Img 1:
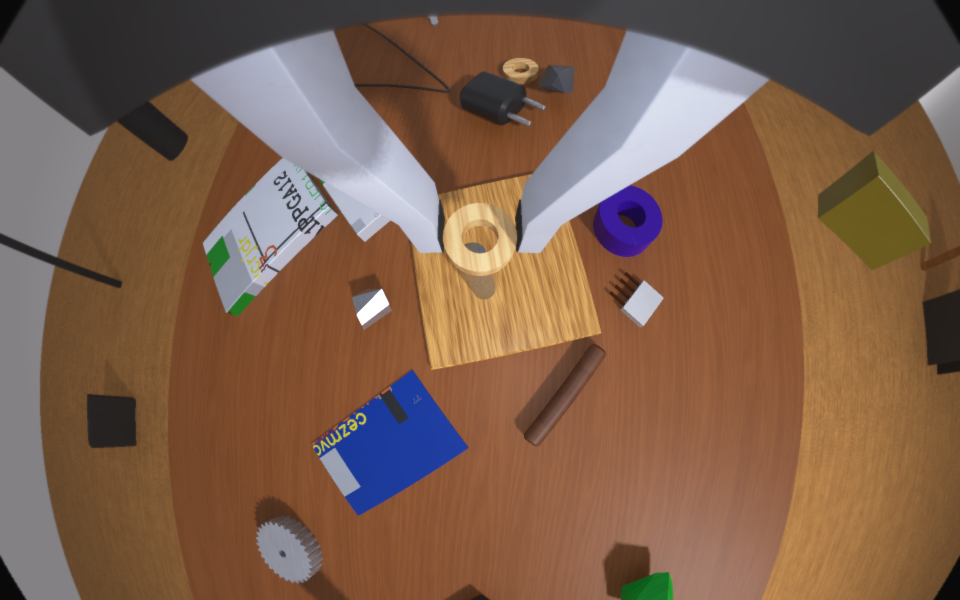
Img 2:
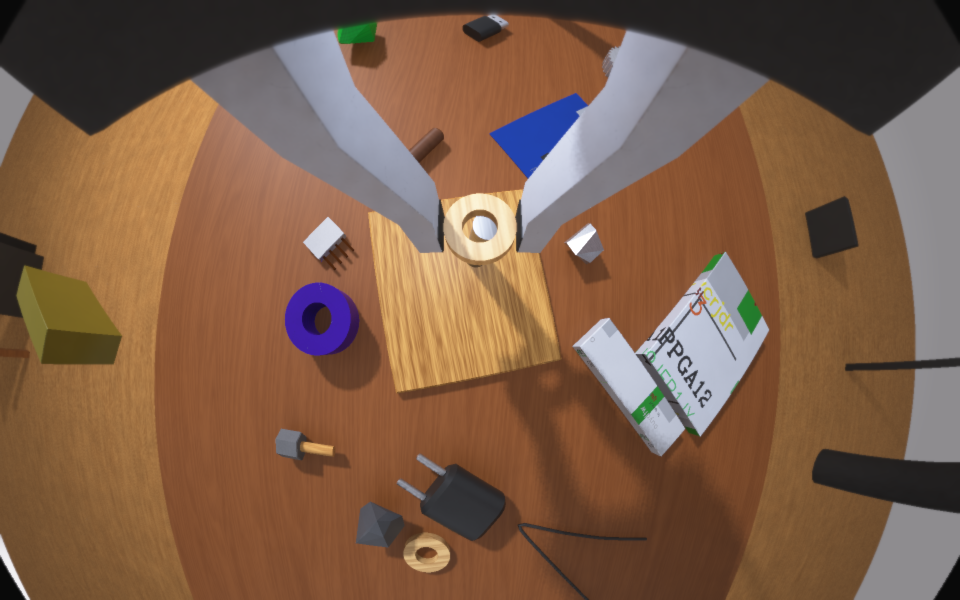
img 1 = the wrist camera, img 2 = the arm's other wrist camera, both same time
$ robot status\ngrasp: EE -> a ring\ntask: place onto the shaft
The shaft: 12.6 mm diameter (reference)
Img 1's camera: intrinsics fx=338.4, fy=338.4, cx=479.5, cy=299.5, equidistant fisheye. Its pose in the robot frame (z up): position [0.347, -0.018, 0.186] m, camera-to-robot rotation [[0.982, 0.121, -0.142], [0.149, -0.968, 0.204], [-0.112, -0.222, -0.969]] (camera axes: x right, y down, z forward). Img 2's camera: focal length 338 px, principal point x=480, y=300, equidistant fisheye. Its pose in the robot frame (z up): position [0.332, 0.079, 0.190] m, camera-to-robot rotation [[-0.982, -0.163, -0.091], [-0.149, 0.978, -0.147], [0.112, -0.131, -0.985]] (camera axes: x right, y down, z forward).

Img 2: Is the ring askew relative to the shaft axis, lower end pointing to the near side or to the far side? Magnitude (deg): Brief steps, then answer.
Lower end at x=479, y=231
10 mm back along its center line: x=479, y=222
If it were straight, that would be at x=482, y=223
The difference has a component of 0.2 px to the far side
At about 2.46 px/mm, that's 0.2 / 2.46 = 0.1 mm
Its top leans asin(0.1 / 10) = 1° that way, so its lower end points to the near side
Answer: Near side, 1 deg
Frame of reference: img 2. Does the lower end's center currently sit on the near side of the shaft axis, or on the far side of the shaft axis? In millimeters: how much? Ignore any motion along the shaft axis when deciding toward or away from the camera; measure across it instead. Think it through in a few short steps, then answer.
Img 2: lower end at x=479, y=231, shaft at x=487, y=225
Img 1: lower end at x=480, y=241, shaft at x=471, y=256
Let g be the gap along the axis, d the offset away from img 2's camera, and s the offset to the right in img 2
s ≈ -2.2 mm
In img 2 it looks -3.6 mm out along the axis: 0.37 g + 0.93 d + 0.02 s = -3.6
In img 1 it looks 4.2 mm out along the axis: 0.37 g - 0.71 d + 0.6 s = 4.2
Solving: g = 4.3 mm, d = -5.5 mm
Answer: Near side, 5.5 mm
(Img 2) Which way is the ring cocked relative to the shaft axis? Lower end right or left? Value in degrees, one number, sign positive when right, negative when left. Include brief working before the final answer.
Lower end at x=479, y=231
10 mm back along its center line: x=479, y=222
If it were straight, that would be at x=482, y=223
The difference has a component of 3.2 px left
At about 2.66 px/mm, that's 3.2 / 2.66 = 1.2 mm
Its top leans asin(1.2 / 10) = 7° that way, so its lower end points right
Answer: 7
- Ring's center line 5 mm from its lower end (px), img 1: x=480, y=237
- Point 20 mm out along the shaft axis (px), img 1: x=464, y=237
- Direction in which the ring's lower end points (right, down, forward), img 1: [0.00, 0.18, 0.98]
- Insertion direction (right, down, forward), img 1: [0.11, 0.22, 0.97]
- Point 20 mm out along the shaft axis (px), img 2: x=495, y=207
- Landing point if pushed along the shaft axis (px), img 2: x=478, y=235
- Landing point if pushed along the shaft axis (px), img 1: x=481, y=245
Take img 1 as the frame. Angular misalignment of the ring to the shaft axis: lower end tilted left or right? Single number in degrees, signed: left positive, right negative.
5
